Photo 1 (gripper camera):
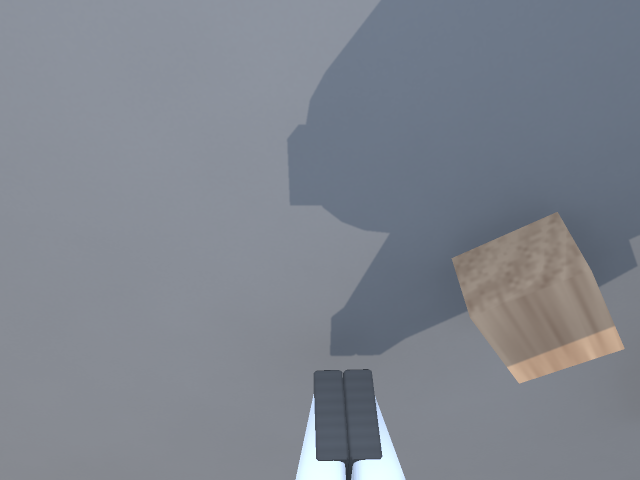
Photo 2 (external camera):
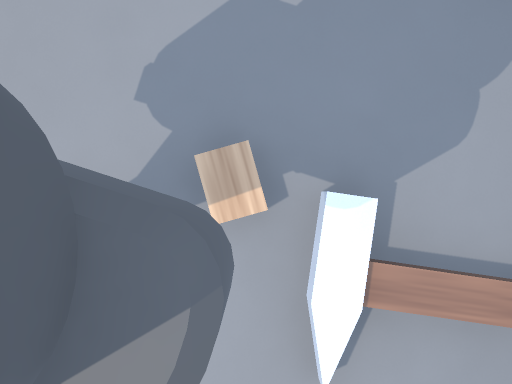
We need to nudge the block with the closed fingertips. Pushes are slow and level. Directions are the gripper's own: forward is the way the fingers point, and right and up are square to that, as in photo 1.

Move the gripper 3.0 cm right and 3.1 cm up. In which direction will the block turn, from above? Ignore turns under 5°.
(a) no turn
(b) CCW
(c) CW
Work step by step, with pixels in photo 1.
The push goes from [341, 388] to [490, 305].
In photo 1, it goes mostly right.
The center of mass is at [537, 303]. Projected to the push's height, it's at [542, 314].
The push's line passes above the center of mass.
Pushing right, above the center of mass, turns it clockwise.
Answer: c
